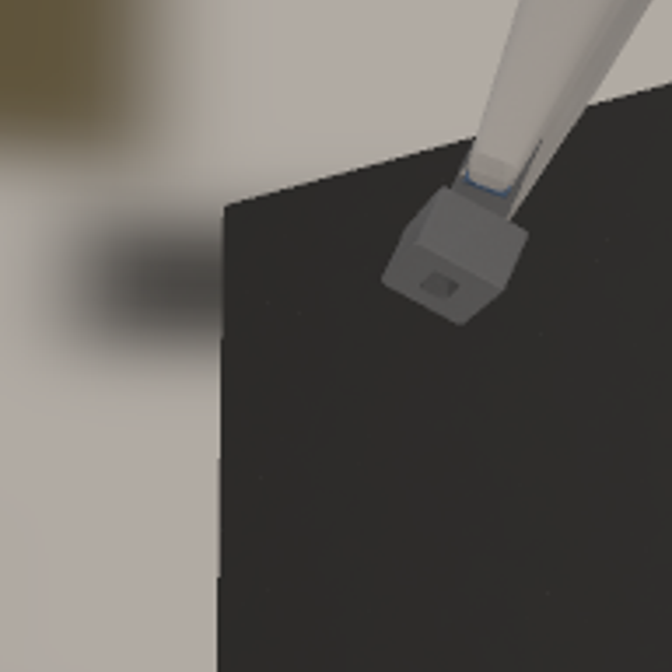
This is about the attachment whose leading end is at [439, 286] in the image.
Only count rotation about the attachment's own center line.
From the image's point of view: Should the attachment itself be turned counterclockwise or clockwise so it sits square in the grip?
counterclockwise

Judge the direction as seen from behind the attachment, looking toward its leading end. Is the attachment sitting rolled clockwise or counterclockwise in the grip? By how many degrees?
counterclockwise, 14 deg

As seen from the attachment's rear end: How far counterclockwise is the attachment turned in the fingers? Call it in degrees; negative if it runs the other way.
+14
